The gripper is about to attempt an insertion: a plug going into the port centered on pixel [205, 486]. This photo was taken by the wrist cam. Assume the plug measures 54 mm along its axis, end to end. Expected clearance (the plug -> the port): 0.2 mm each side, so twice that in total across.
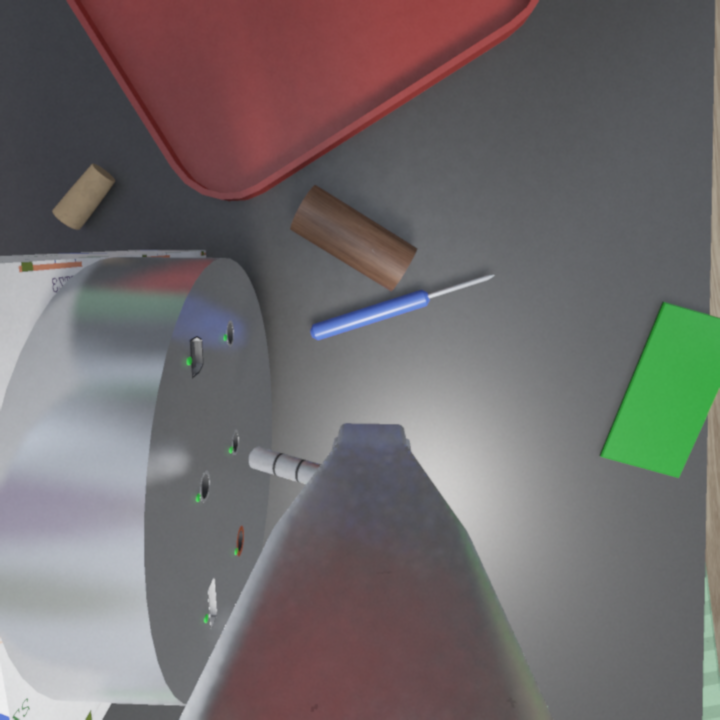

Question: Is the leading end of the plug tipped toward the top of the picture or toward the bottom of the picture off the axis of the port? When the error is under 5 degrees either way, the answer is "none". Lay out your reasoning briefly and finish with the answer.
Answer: Leading end at (253, 456)
20 mm back along its center line: (311, 473)
If it were straight, that would be at (321, 457)
The difference has a component of 16.3 px toward the bottom of the picture
At about 3.59 px/mm, that's 16.3 / 3.59 = 4.5 mm
Its back end leans asin(4.5 / 20) = 13° that way, so its leading end points toward the top of the picture
Answer: up
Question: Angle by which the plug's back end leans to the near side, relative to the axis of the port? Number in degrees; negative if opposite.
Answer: 21
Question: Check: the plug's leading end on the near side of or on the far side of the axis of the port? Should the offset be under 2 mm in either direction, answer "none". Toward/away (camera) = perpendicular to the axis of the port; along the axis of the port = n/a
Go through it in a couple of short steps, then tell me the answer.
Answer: Leading end at (253, 456), port at (205, 486)
Gap along the axis ≈ 9.8 mm
Pushed straight in, it lands at (220, 455)
Its miss has a component of 12.4 px to the far side
Scale that way ≈ 1.06 px/mm
Offset = 12.4 / 1.06 = 11.7 mm
Answer: far side
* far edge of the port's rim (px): (208, 486)
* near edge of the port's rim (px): (201, 486)
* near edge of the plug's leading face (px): (249, 455)
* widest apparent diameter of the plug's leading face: 15 px
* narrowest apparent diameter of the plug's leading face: 8 px
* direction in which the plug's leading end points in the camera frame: [-0.89, -0.16, 0.42]
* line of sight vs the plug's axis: 57 degrees
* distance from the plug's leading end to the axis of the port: 14.4 mm
